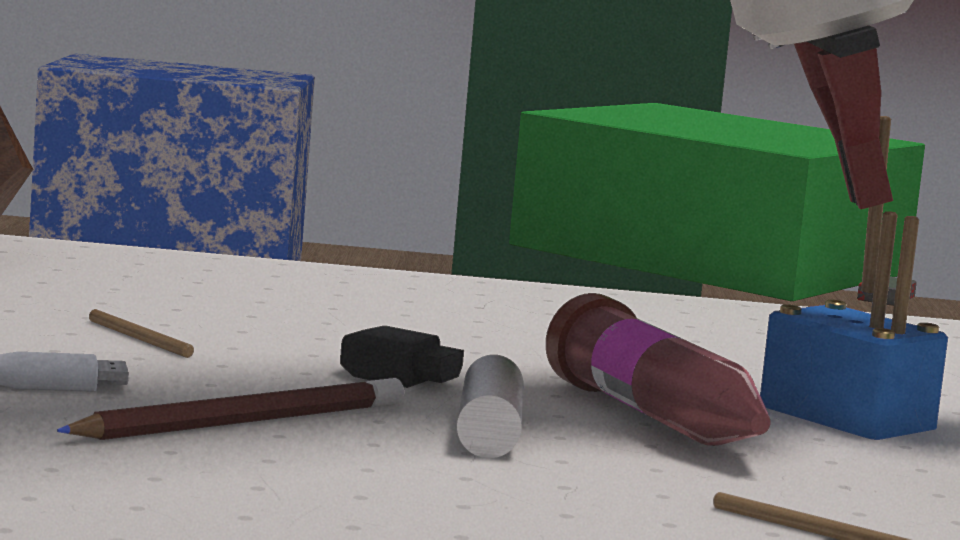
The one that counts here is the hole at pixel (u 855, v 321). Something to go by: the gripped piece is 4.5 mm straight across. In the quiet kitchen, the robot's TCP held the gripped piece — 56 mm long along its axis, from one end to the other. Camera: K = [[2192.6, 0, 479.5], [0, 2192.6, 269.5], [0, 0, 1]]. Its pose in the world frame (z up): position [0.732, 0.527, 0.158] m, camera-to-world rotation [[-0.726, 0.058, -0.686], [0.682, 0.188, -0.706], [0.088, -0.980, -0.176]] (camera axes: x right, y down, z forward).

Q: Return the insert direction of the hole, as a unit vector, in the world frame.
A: [0.00, 0.00, -1.00]
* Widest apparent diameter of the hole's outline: 16 px
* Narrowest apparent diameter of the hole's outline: 3 px
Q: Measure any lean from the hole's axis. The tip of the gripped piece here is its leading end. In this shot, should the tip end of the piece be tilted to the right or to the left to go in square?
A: It should be tilted to the left.
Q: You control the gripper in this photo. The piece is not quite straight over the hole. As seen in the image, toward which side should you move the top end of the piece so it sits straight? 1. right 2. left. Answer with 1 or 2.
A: 1
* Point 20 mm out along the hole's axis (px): [863, 259]
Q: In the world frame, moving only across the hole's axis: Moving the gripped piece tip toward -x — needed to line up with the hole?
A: No
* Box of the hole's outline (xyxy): [847, 320, 863, 323]
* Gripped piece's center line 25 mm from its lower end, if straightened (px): [877, 215]
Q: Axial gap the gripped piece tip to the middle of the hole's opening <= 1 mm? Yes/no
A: No
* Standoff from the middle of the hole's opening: 8.8 mm
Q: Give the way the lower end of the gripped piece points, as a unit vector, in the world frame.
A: [-0.05, 0.00, -1.00]
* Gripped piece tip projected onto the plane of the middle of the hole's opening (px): [864, 320]
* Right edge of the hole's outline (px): [863, 322]
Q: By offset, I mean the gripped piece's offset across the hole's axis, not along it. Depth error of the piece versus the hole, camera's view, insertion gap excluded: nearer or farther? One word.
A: farther
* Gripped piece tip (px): [868, 293]
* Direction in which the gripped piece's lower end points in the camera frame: [-0.05, 0.98, 0.21]
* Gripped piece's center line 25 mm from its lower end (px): [875, 215]
